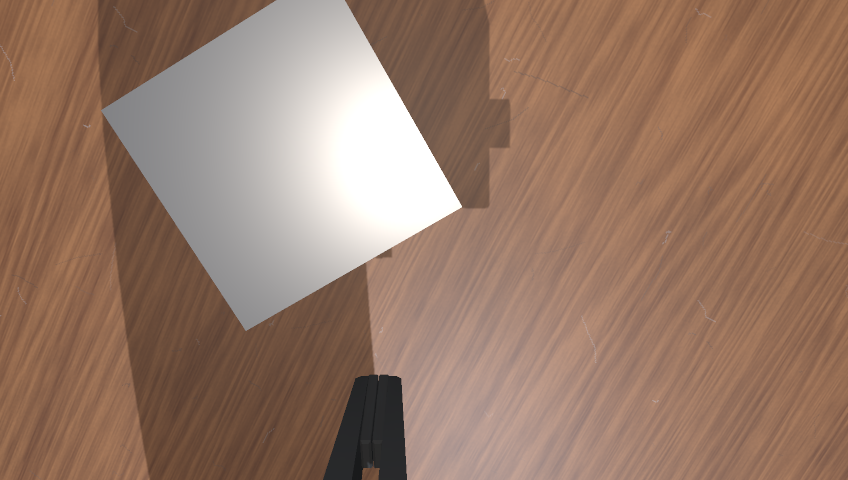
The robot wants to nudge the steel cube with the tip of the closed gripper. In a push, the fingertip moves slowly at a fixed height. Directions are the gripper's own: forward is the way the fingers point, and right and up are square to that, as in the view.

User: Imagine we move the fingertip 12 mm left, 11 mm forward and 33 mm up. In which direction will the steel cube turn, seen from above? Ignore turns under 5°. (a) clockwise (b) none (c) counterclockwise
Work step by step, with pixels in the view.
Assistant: The push goes from [379, 386] to [324, 240].
In the view, it goes mostly up.
The center of mass is at [311, 158]. Projected to the push's height, it's at [295, 159].
The push's line passes through the center of mass.
Pushing up, through the center of mass, slides it with almost no turn.
Answer: b

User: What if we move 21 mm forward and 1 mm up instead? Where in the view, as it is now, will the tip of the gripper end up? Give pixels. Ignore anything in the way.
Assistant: [385, 328]

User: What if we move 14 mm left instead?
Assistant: [318, 386]

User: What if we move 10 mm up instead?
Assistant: [377, 351]

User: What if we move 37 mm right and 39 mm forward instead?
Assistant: [512, 293]
